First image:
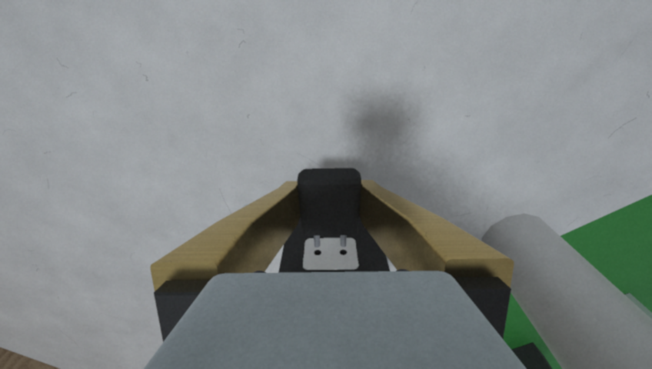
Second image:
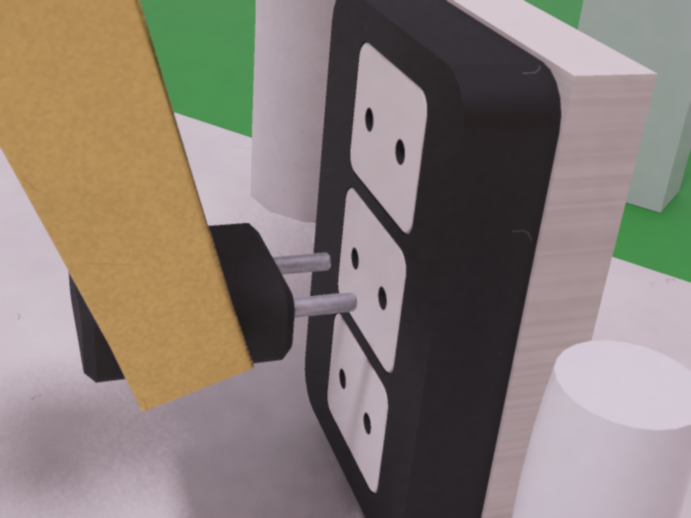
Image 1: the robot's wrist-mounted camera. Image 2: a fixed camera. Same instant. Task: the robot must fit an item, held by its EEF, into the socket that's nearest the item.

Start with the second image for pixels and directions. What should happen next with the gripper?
It's lined up and straight, so guide it straight in.
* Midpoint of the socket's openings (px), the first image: [330, 252]
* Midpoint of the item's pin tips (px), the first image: [330, 245]
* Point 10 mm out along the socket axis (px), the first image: [330, 242]
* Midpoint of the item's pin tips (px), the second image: [341, 280]
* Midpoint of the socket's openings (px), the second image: [368, 277]
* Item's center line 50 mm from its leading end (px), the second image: [123, 301]
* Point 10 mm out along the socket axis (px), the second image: [327, 281]
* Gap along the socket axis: 6.7 mm
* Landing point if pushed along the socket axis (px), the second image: [368, 278]
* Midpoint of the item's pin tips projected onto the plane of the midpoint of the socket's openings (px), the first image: [330, 252]
